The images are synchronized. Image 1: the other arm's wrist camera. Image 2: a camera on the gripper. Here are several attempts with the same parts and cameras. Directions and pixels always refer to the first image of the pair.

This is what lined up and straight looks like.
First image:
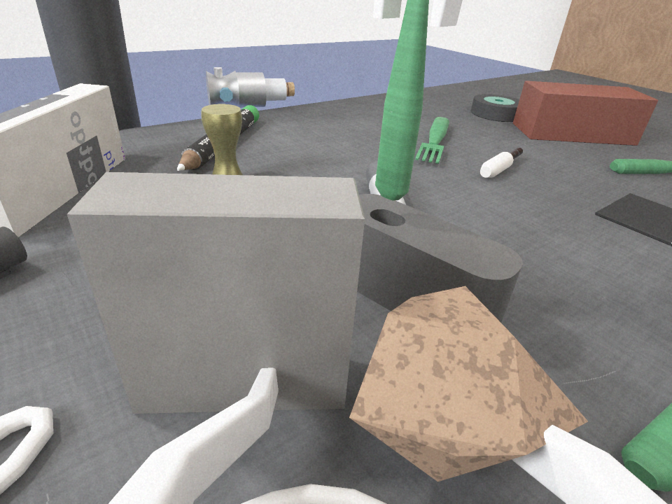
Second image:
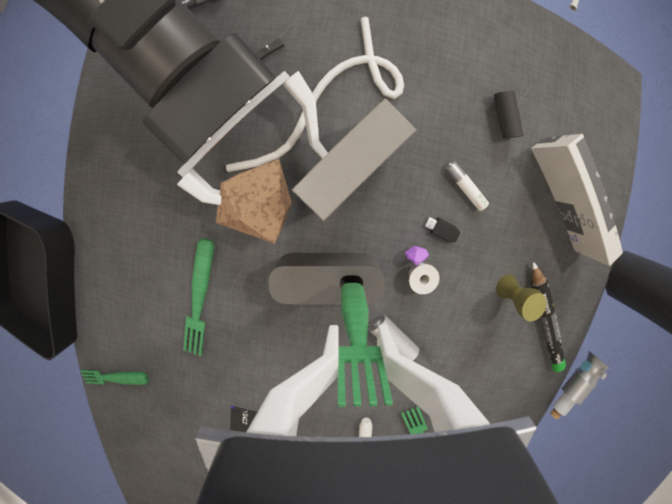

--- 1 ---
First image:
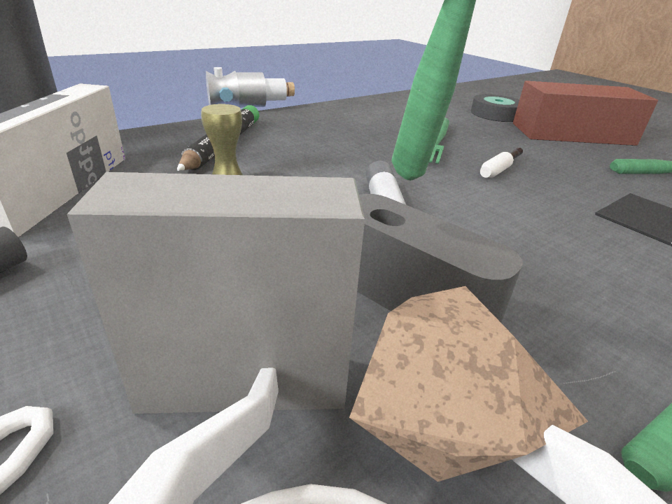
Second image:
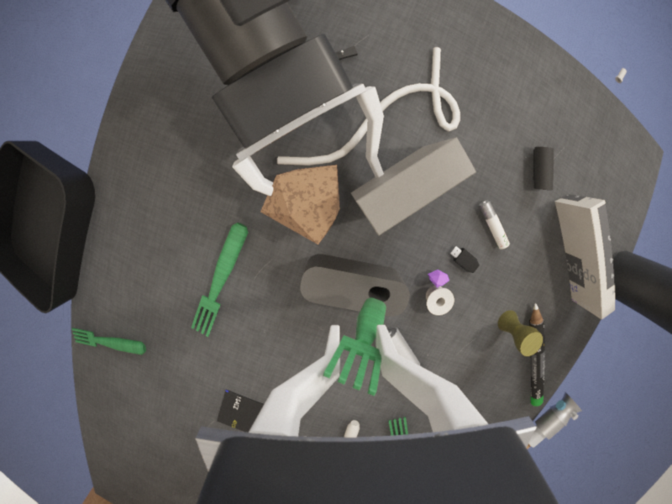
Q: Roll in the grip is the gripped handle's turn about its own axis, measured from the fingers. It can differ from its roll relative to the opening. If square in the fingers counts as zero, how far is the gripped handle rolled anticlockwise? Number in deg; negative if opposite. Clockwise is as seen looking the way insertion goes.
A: -20
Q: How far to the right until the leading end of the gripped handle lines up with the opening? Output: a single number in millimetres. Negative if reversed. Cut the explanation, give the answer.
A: -4.9
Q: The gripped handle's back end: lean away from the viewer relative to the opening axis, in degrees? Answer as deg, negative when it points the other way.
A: -13
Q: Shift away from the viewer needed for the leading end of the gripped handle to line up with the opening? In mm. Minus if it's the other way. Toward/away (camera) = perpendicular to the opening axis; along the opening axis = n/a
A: 2.8
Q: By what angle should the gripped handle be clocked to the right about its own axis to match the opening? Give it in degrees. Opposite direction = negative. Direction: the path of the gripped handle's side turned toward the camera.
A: 7
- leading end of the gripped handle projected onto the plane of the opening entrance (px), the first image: (398, 221)

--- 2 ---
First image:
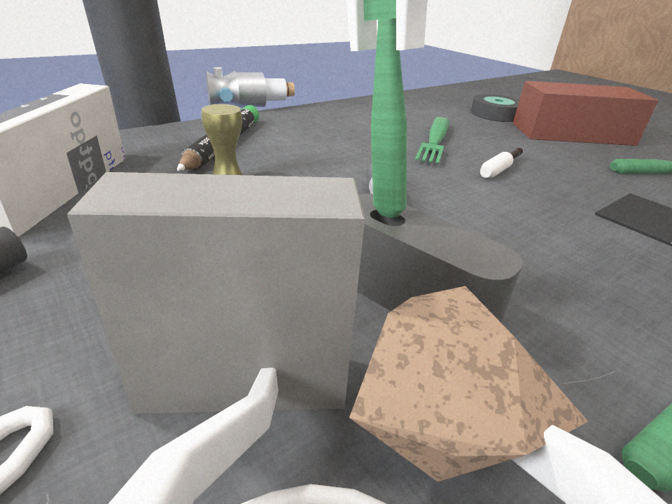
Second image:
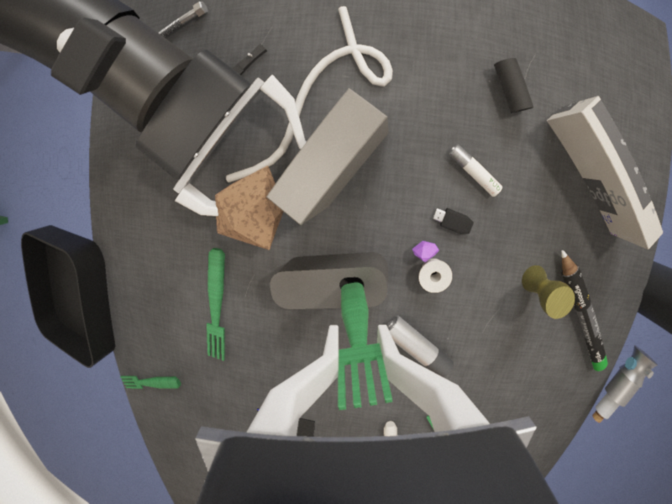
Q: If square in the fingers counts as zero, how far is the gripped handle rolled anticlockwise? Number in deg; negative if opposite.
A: 10
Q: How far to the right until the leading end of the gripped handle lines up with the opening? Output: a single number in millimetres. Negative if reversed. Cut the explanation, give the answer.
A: -0.8
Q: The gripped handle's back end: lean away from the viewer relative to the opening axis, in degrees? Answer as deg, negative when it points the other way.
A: 5
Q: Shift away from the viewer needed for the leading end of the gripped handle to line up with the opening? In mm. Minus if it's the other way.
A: -1.6
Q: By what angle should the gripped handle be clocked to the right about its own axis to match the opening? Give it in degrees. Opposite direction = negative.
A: -4
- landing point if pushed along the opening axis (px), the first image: (389, 215)

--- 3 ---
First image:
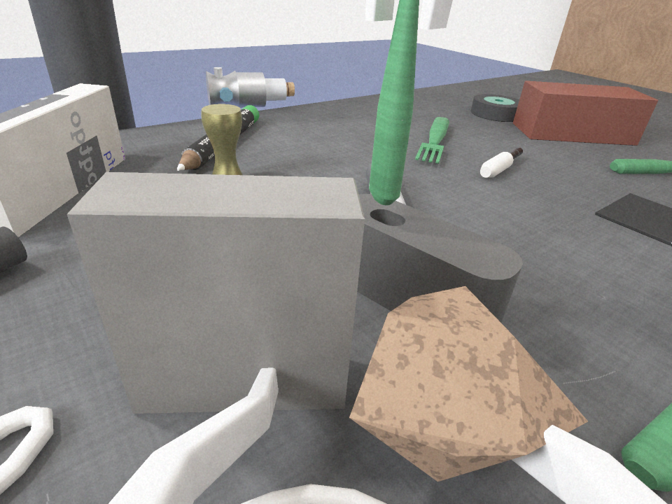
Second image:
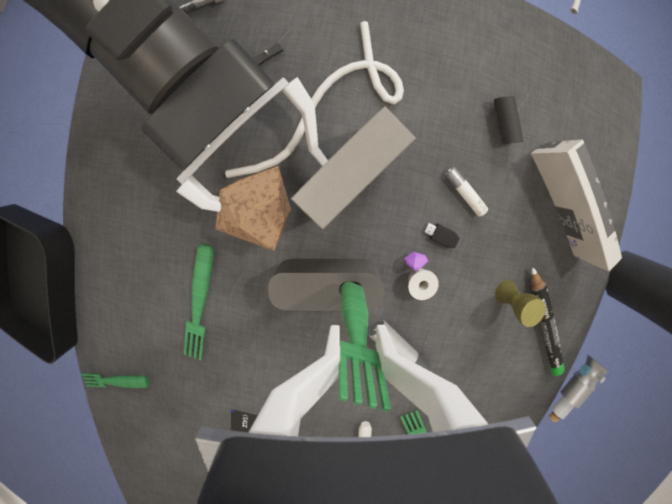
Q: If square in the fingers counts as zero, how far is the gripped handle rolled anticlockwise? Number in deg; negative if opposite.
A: -20
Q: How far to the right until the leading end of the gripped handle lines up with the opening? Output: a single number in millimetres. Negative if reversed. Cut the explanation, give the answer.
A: 2.9
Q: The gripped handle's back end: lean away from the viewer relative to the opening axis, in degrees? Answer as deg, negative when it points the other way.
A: 0
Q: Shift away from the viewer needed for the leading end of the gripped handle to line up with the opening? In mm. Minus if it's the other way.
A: 3.6
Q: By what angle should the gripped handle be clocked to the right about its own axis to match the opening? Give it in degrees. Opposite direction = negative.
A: 20
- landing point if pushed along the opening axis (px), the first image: (380, 220)

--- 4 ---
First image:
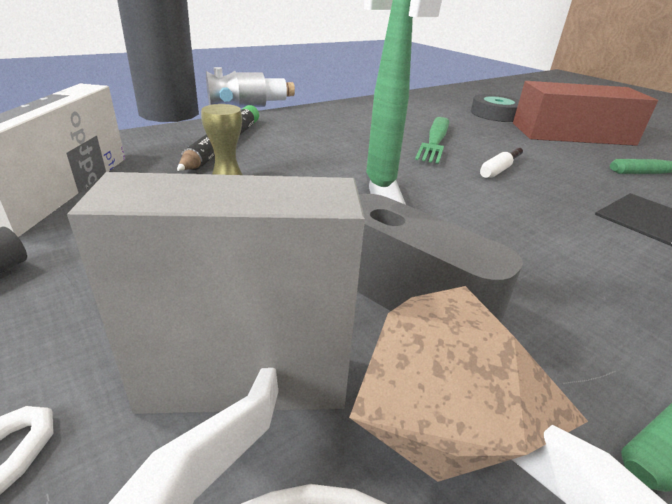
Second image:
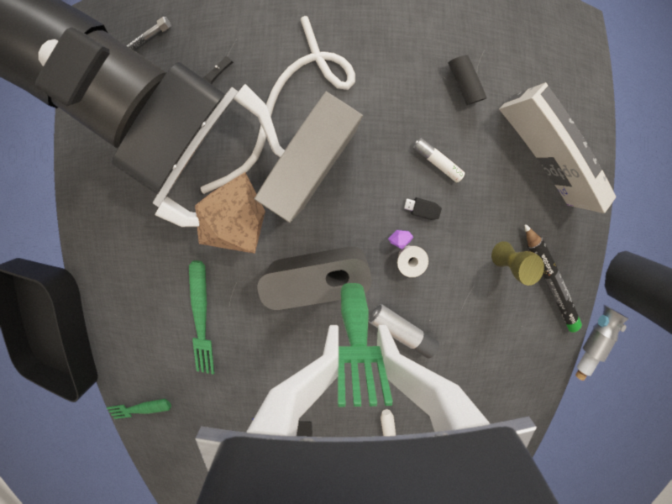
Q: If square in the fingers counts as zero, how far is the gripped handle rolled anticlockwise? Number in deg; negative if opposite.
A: 0
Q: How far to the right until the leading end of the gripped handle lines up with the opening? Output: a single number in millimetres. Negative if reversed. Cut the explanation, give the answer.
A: 5.0
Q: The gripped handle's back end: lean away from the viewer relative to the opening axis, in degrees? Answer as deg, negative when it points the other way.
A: 0
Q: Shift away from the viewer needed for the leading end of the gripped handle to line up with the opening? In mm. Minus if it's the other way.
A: -8.8
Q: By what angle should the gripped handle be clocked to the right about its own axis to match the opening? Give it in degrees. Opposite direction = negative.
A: 11
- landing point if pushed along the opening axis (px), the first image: (377, 206)
